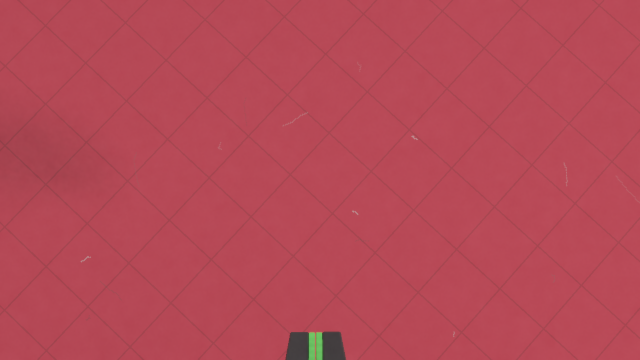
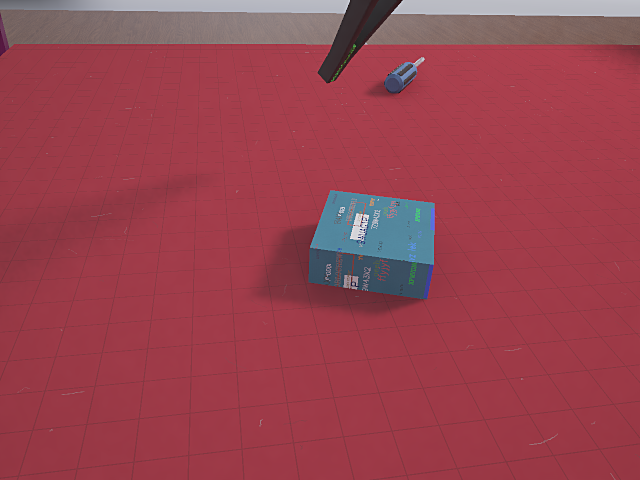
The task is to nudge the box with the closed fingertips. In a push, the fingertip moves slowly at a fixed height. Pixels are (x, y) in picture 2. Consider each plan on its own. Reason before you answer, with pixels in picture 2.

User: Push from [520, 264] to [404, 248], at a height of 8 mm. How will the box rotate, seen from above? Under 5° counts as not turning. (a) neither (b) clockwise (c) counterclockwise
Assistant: Center of mass: [374, 240]
Looking along the push, its line passes 1 mm right of the center of mass.
That leaves almost no lever to turn it.
Answer: a

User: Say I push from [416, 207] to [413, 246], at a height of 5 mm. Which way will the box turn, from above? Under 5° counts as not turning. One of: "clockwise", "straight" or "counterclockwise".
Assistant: Center of mass: [374, 240]
Looking along the push, its line passes 23 mm left of the center of mass.
Pushing on the left turns it clockwise.
Answer: clockwise
